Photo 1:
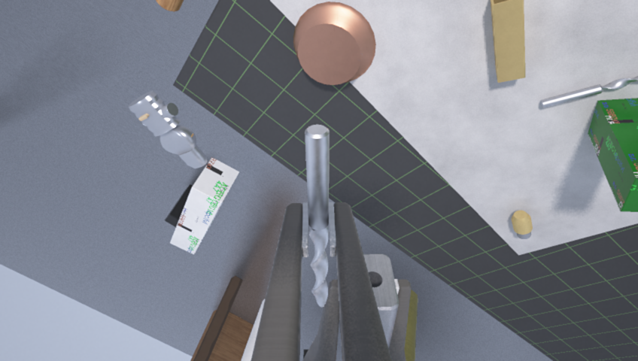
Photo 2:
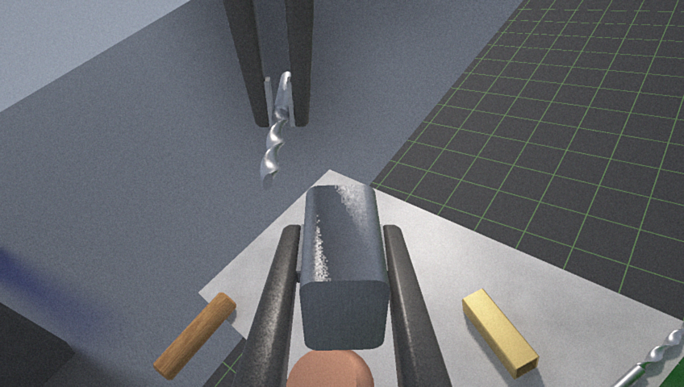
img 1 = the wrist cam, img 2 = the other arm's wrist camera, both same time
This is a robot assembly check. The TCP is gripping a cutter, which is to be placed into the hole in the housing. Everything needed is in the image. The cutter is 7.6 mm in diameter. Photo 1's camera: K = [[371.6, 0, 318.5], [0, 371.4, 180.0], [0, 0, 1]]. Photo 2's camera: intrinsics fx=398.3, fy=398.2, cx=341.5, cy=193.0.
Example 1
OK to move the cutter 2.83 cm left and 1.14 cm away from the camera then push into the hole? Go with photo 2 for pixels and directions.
Not yet. That move goes the wrong way. Shift the cutter 2.83 cm right and 1.14 cm away from the camera. Then push it straight in.
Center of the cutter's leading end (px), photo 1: (319, 300)
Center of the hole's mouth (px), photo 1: (373, 279)
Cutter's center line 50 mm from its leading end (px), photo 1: (318, 225)
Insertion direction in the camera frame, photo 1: [0.01, 0.77, 0.64]
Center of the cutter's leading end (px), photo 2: (267, 181)
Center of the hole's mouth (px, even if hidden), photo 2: (344, 219)
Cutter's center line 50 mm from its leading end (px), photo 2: (280, 115)
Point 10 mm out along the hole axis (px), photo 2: (343, 201)
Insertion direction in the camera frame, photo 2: [0.03, 0.62, -0.78]
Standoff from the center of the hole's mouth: 0.46 cm
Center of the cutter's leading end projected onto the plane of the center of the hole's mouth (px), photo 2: (266, 189)
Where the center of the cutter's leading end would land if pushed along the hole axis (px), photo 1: (320, 305)

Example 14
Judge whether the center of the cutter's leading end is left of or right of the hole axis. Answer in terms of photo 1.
Left

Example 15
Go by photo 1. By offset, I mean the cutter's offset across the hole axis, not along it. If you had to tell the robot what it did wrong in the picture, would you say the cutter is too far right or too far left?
I'd say it's too far left.
